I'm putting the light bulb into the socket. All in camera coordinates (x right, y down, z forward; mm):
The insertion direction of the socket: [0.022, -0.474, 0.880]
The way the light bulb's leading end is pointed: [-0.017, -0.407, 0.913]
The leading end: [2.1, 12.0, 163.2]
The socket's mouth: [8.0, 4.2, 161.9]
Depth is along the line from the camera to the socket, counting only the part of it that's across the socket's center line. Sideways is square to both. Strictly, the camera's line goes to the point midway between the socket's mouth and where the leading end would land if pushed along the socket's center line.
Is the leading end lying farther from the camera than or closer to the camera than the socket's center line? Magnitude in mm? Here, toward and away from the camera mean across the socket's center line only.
7.3 mm farther
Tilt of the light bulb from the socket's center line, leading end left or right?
left
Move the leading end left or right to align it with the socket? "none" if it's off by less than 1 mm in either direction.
right
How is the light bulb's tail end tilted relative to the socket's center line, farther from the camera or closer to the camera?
closer
